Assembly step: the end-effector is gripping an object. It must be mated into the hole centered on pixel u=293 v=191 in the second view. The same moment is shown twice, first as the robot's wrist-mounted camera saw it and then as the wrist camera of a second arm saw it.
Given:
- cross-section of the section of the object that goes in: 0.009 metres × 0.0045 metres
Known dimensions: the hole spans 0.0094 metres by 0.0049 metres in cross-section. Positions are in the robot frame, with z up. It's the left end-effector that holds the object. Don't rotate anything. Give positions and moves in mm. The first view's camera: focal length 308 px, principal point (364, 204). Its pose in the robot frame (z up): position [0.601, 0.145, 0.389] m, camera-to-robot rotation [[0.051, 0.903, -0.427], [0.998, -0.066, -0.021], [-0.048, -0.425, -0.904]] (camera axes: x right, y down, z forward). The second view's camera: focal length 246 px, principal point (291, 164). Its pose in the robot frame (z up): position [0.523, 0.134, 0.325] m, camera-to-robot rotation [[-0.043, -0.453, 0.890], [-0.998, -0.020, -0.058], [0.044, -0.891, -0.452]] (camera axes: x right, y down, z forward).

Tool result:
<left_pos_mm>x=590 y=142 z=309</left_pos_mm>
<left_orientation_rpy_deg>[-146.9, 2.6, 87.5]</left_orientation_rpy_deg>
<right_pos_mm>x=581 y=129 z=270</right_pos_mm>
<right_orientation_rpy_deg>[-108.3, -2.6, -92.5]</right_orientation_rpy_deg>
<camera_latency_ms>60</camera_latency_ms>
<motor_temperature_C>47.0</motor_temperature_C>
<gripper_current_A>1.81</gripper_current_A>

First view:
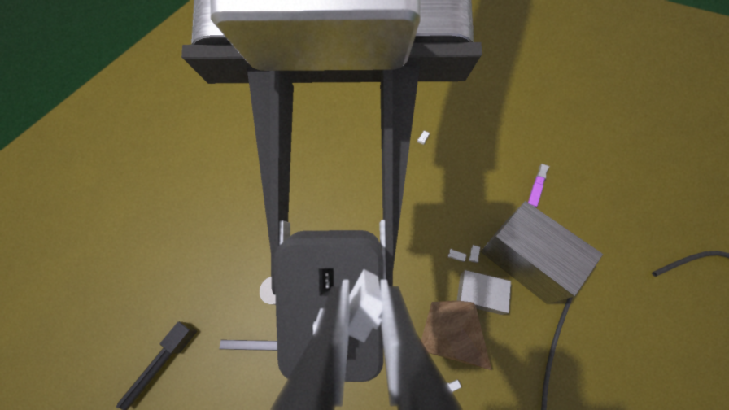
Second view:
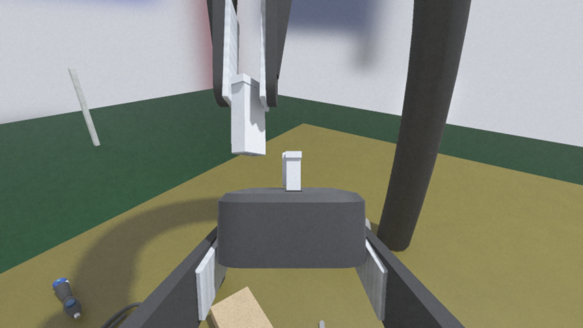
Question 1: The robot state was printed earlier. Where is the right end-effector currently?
x=581 y=129 z=270
